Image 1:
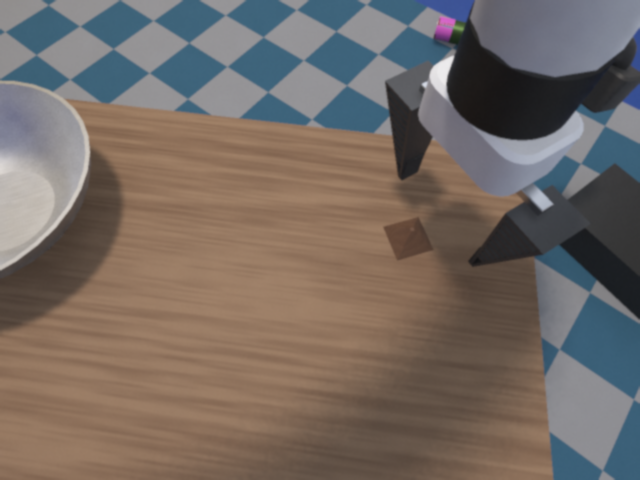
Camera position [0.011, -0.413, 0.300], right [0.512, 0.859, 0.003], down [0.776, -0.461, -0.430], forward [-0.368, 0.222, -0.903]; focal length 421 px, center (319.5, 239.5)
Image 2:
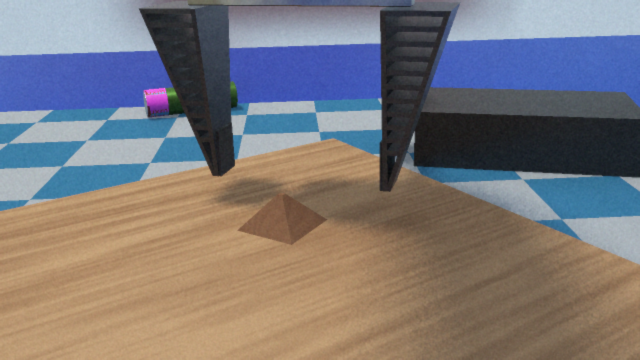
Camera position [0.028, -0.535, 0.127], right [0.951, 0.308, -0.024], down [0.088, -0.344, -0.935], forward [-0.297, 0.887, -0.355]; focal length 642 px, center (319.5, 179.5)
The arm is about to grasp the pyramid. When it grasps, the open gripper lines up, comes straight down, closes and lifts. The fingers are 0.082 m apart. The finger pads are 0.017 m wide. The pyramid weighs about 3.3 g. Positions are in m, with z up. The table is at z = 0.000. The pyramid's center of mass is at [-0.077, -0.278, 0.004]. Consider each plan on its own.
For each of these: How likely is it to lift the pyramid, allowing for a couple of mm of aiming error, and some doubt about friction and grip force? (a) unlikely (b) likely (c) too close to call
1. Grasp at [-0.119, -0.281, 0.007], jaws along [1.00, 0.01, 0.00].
a
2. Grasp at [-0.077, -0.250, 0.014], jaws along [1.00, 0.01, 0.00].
a
